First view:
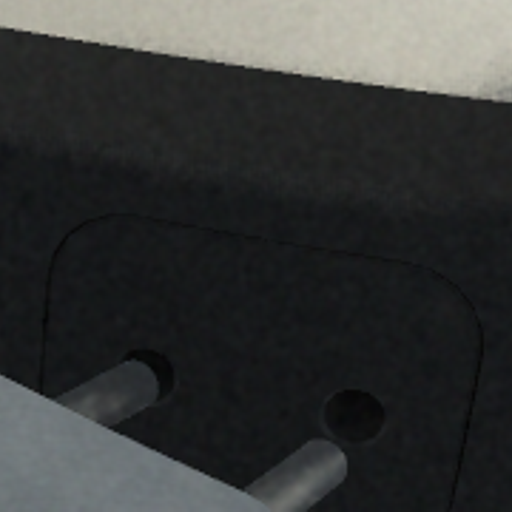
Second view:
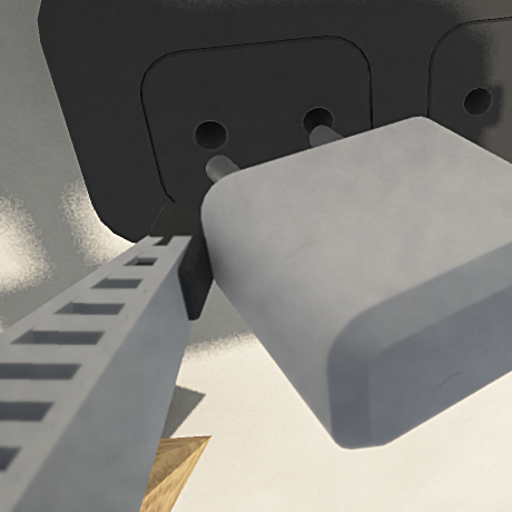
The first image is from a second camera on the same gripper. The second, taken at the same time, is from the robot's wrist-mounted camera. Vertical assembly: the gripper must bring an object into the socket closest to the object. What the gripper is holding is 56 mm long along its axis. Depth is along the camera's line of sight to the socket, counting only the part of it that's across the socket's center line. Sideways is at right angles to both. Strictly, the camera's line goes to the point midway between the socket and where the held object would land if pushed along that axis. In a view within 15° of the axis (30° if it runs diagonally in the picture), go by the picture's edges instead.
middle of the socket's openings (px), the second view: (265, 129)
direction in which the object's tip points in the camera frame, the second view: [-0.56, -0.44, 0.70]
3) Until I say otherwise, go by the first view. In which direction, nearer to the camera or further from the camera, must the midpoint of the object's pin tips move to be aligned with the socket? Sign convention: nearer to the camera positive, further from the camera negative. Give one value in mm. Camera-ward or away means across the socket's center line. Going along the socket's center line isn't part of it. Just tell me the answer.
-1
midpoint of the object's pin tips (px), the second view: (270, 150)
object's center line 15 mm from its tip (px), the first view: (118, 491)
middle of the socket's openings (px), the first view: (247, 398)
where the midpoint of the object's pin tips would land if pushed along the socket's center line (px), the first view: (248, 388)
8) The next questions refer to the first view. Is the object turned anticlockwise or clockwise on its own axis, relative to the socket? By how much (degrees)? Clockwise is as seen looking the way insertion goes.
clockwise, 1 deg
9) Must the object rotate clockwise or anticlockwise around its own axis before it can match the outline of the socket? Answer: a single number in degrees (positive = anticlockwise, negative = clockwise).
1
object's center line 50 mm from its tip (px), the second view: (461, 309)
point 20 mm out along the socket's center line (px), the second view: (278, 185)
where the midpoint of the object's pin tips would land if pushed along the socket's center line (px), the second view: (266, 134)
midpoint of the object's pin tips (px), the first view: (231, 420)
